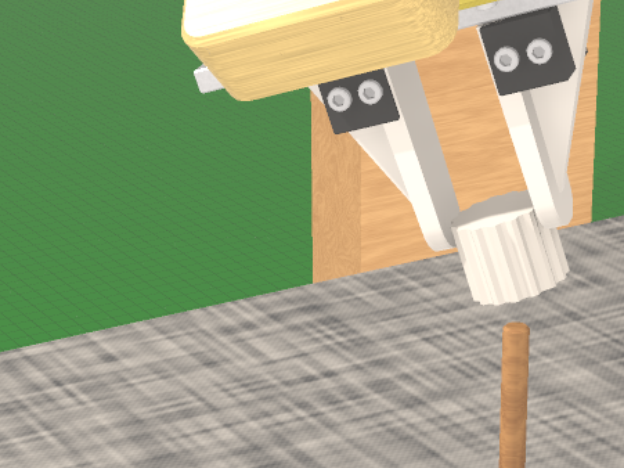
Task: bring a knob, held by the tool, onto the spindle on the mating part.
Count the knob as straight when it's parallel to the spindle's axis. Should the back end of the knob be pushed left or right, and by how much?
Right, 18.0°
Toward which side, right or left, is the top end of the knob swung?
left
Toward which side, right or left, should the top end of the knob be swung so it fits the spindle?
right
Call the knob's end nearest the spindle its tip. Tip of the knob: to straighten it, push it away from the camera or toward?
Away
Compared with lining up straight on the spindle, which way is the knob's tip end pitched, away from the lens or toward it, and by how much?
Toward the lens, 1.7°
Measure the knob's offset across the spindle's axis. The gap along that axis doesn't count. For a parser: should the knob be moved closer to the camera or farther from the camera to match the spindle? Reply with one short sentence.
It should be moved closer to the camera.
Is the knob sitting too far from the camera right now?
Yes
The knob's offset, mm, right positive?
0.9 mm
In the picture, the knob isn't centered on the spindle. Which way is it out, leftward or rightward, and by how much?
Rightward, 0.9 mm
